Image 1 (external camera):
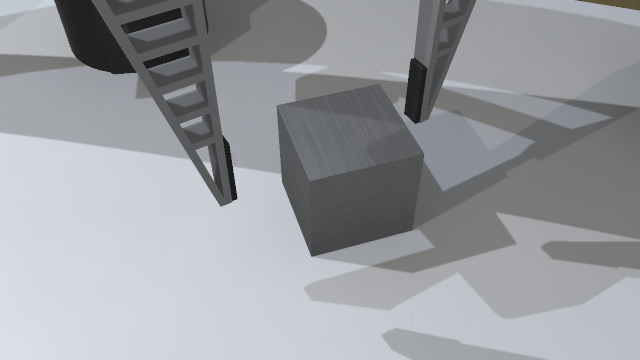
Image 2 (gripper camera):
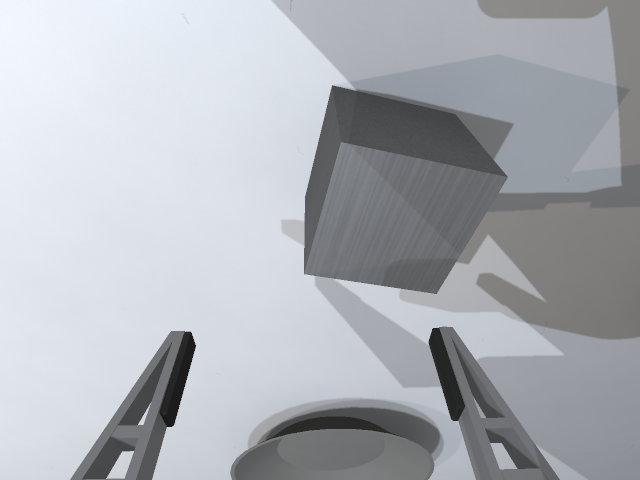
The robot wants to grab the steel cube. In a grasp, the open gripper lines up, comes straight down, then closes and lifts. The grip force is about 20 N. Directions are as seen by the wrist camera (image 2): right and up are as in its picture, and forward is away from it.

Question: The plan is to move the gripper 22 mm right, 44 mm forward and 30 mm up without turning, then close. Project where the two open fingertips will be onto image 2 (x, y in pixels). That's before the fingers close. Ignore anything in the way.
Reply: (282, 236) and (451, 234)

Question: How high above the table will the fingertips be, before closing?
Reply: 12 mm

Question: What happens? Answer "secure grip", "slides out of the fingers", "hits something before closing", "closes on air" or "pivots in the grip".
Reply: slides out of the fingers

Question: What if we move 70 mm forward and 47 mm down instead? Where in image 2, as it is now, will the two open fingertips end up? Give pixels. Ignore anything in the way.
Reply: (243, 398) and (387, 395)

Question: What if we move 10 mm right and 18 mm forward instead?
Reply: (240, 324) and (442, 321)
